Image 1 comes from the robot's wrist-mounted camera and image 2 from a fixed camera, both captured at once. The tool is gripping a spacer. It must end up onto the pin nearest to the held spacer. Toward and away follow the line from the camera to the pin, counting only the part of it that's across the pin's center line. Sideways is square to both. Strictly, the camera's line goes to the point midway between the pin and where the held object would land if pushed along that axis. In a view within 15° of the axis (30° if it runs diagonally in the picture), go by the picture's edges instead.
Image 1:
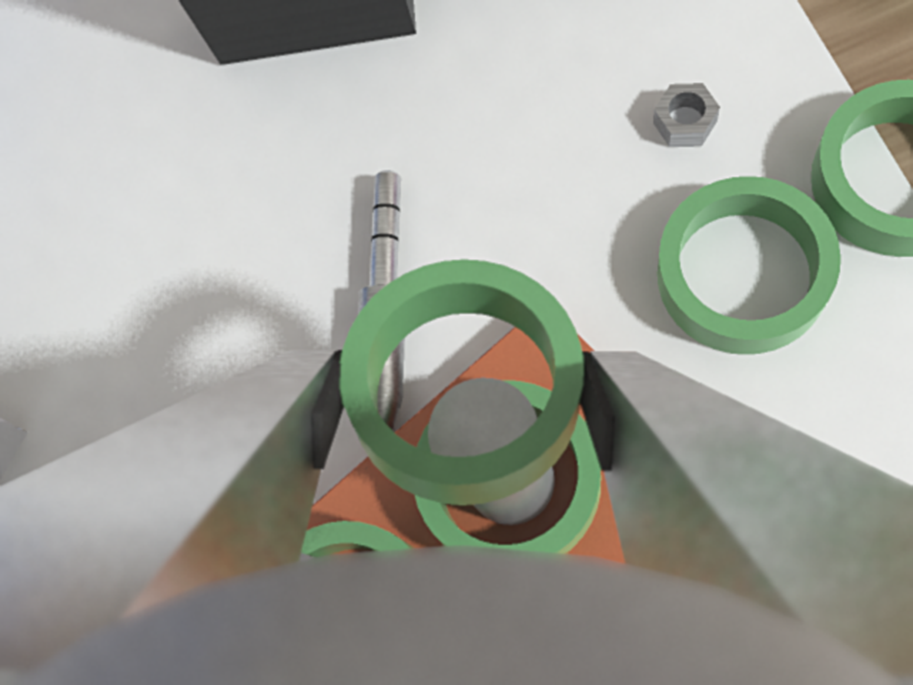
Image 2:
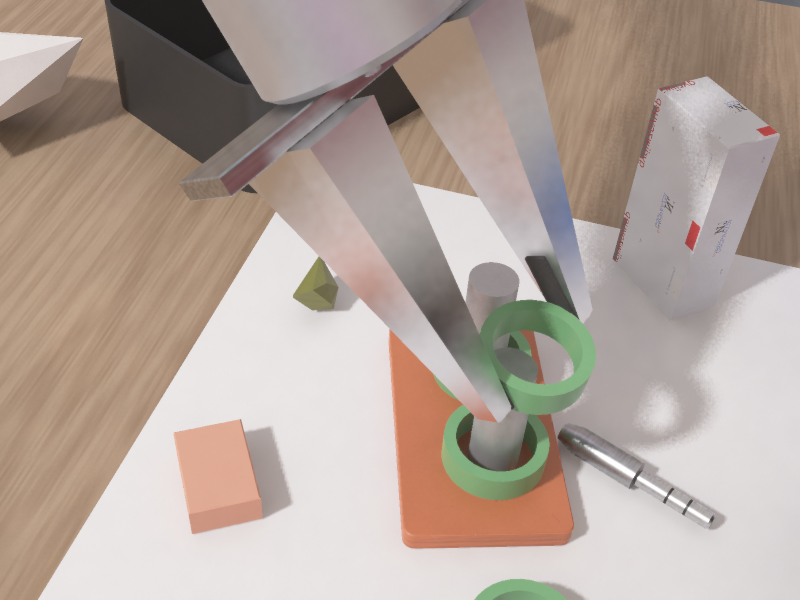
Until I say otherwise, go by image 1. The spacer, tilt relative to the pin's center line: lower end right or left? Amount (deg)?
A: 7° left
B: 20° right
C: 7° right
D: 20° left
A
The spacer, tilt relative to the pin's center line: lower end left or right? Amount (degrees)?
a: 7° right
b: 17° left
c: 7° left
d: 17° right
c
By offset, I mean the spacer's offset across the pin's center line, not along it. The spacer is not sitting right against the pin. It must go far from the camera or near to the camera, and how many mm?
Near to the camera, by 6.3 mm.
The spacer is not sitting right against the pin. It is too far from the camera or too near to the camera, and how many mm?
Too far from the camera, by 6.3 mm.
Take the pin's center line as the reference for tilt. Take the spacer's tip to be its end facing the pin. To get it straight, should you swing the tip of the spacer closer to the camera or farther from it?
farther
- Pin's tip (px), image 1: (482, 431)
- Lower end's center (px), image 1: (465, 393)
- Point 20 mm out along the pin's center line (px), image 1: (466, 401)
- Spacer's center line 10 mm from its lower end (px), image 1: (461, 369)
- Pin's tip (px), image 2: (510, 367)
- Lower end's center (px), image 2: (530, 366)
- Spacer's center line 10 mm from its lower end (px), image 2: (536, 348)
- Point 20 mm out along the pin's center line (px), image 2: (518, 324)
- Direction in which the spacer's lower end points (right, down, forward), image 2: [-0.10, 0.61, 0.79]
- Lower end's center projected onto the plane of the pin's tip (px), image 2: (529, 371)
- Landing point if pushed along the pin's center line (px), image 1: (467, 397)
